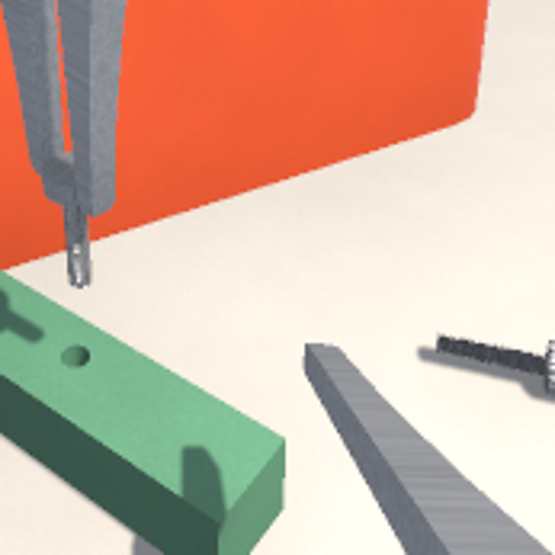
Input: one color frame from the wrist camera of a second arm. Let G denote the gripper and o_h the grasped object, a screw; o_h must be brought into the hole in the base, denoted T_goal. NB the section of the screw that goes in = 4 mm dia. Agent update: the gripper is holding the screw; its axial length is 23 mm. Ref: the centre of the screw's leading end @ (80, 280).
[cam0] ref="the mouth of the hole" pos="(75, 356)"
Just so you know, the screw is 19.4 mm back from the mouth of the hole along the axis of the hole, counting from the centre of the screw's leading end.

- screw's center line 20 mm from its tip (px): (72, 182)
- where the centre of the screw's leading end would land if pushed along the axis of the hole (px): (87, 366)
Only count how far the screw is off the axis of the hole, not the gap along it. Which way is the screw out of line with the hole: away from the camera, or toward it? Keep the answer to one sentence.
It is out of line toward the camera.
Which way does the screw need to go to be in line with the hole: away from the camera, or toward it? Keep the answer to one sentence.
It needs to go away from the camera.
